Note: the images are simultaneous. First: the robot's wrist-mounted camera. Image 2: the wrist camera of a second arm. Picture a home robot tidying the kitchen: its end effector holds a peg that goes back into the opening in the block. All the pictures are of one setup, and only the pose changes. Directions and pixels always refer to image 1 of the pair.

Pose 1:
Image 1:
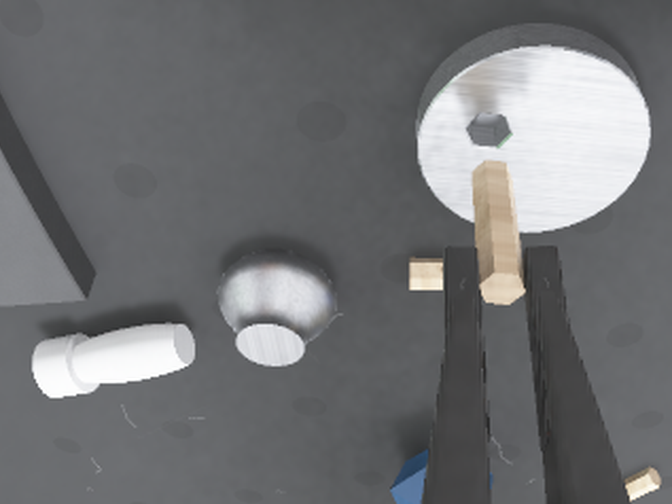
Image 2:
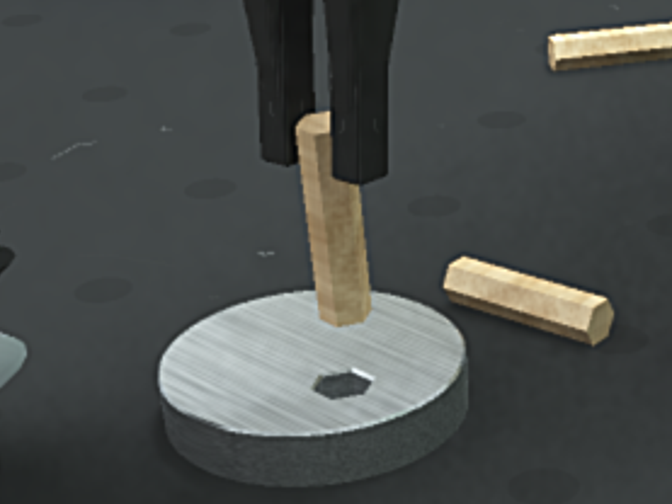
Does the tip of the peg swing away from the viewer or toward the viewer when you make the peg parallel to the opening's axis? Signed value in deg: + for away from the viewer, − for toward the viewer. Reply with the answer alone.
-3

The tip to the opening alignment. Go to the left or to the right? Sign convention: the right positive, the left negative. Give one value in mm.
0.4

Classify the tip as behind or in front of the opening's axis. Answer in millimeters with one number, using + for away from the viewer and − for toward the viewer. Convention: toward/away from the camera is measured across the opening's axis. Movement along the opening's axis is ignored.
2.2

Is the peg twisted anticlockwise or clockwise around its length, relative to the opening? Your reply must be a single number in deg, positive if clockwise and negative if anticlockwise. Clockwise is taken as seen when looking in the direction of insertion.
2

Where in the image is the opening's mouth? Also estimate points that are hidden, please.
(488, 131)

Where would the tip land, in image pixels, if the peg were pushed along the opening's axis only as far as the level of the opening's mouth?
(487, 140)

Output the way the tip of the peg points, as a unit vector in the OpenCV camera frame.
[0.02, -0.59, 0.81]

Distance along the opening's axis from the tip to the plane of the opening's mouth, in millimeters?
11.6 mm

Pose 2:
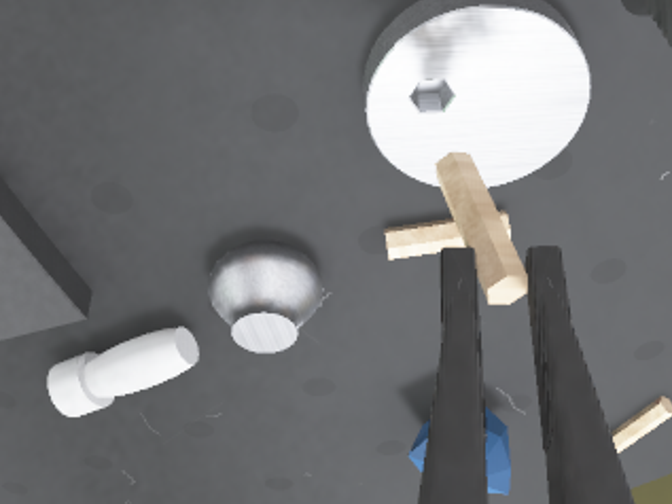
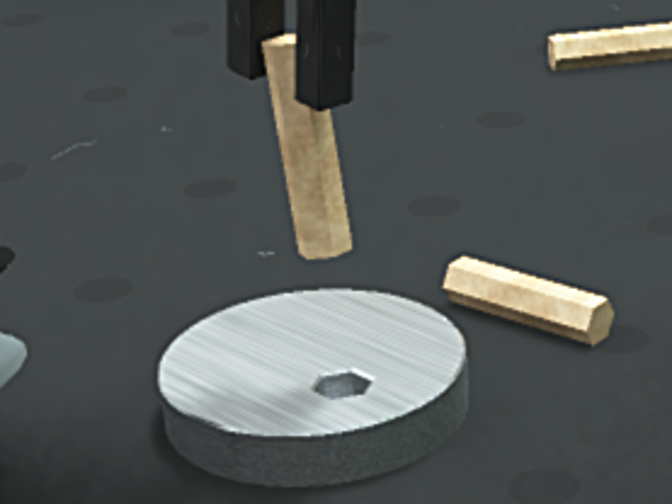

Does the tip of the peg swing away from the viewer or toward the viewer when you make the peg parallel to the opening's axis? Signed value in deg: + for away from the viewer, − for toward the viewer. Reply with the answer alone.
4

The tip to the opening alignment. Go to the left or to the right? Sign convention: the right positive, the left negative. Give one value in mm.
-1.3

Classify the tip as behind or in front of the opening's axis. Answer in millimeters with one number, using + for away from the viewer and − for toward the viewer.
0.7

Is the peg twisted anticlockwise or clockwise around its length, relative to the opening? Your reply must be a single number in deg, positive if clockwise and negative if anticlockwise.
22

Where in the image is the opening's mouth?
(432, 97)

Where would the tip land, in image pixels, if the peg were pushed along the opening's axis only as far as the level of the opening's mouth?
(438, 98)

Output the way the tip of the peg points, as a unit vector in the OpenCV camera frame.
[-0.26, -0.66, 0.71]

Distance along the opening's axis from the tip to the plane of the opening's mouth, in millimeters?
22.9 mm

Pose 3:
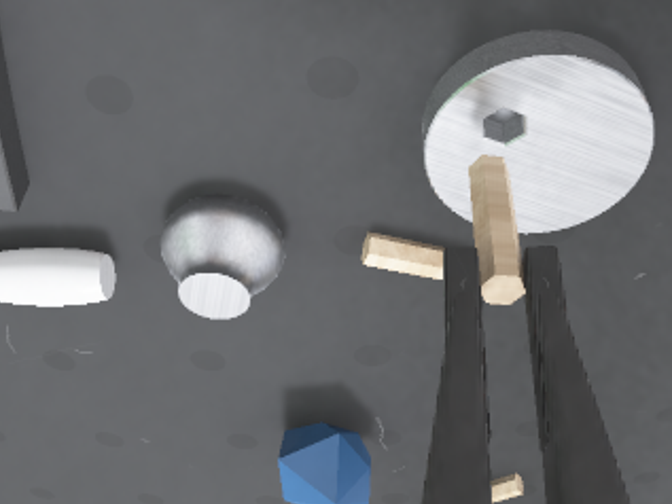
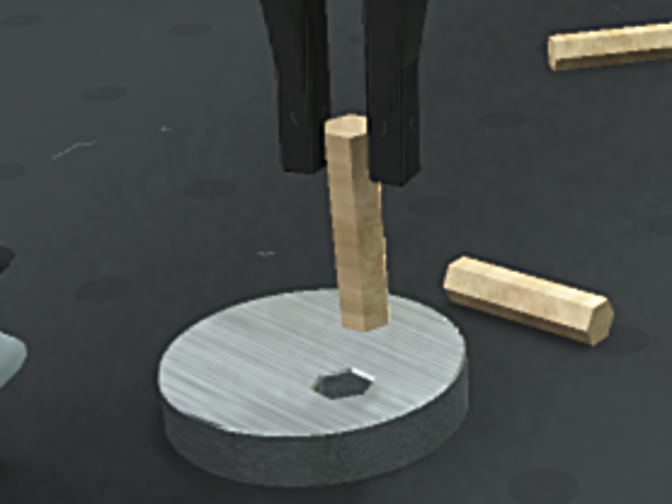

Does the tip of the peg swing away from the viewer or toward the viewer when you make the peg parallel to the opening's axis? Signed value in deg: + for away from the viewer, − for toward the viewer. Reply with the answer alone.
-2

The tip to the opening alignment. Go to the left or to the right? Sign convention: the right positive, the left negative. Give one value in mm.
4.6

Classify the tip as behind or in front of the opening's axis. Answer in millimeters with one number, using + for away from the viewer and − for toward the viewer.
0.8

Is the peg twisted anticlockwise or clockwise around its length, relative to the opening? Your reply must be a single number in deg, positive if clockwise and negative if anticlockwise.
-15

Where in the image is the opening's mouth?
(504, 127)

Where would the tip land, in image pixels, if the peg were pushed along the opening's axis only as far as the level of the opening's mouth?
(483, 134)

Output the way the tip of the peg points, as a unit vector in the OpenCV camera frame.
[0.00, -0.63, 0.78]

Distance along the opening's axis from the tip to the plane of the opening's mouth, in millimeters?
11.4 mm

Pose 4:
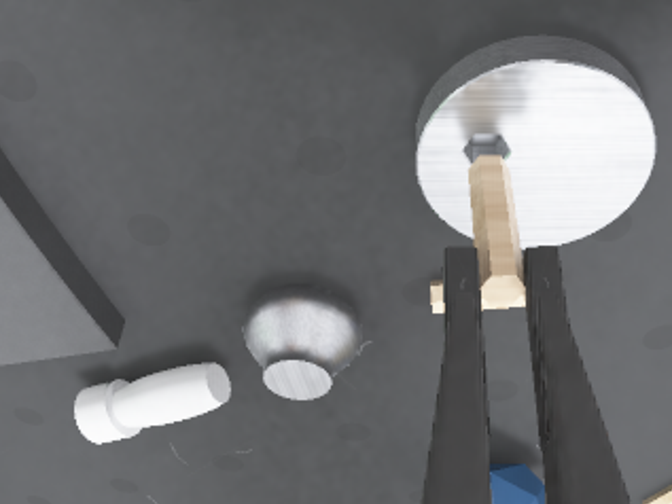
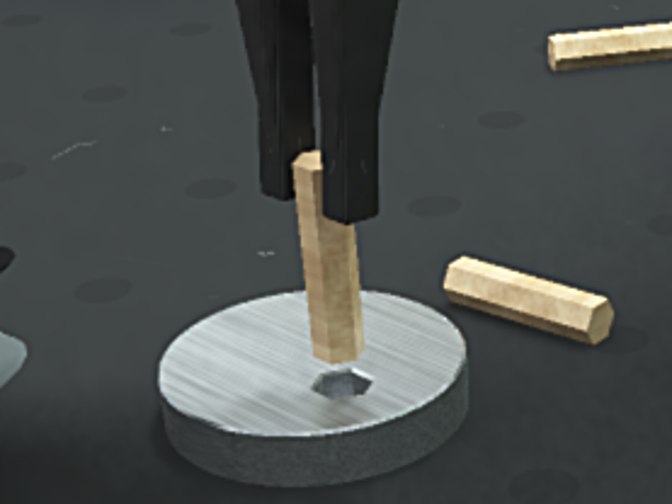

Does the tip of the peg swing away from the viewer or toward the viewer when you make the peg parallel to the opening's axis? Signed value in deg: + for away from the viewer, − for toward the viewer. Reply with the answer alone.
0

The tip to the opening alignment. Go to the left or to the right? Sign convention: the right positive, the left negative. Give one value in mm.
0.0

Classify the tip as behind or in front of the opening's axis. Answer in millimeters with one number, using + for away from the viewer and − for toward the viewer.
0.0

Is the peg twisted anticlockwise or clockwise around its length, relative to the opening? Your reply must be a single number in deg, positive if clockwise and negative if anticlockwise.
0

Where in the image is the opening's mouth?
(486, 152)

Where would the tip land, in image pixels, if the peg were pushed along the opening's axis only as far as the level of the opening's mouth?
(486, 152)

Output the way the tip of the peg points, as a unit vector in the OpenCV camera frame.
[0.00, -0.63, 0.78]

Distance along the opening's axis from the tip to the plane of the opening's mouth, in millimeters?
5.7 mm

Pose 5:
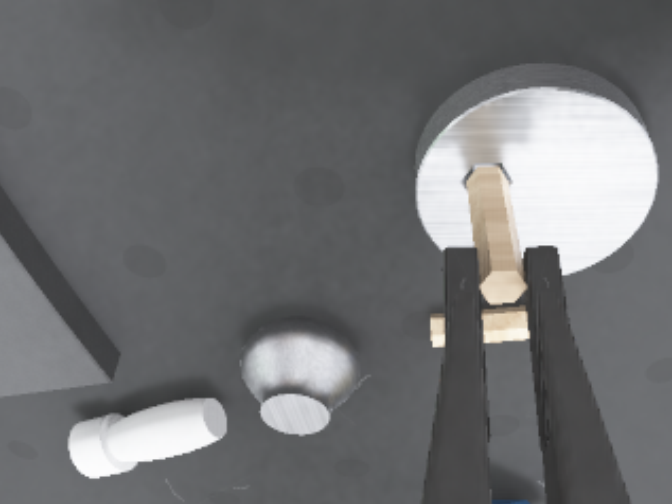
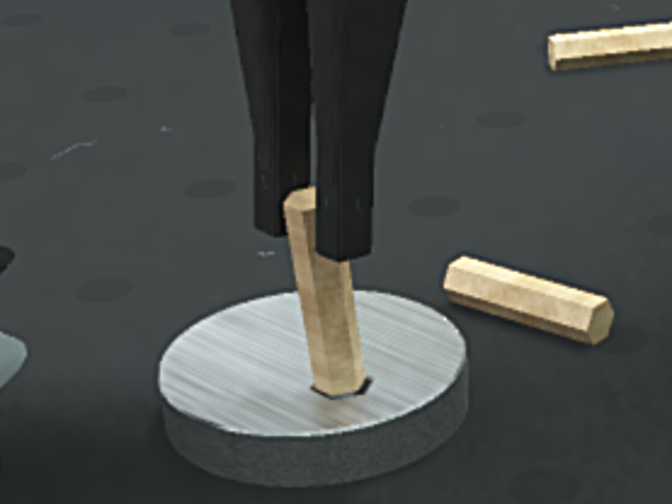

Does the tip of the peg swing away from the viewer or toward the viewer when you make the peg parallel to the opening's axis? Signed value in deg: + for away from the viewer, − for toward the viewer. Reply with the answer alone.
-4

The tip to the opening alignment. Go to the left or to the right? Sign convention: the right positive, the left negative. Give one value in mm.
-0.1

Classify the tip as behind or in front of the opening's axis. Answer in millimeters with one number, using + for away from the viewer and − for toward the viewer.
-0.4

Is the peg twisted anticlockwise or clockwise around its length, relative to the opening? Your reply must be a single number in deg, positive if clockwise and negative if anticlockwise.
0

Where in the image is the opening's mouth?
(486, 181)

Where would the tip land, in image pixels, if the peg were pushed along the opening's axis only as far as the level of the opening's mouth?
(487, 180)

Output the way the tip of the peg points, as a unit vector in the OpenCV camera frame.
[-0.01, -0.54, 0.84]

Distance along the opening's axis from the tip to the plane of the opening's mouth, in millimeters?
0.4 mm
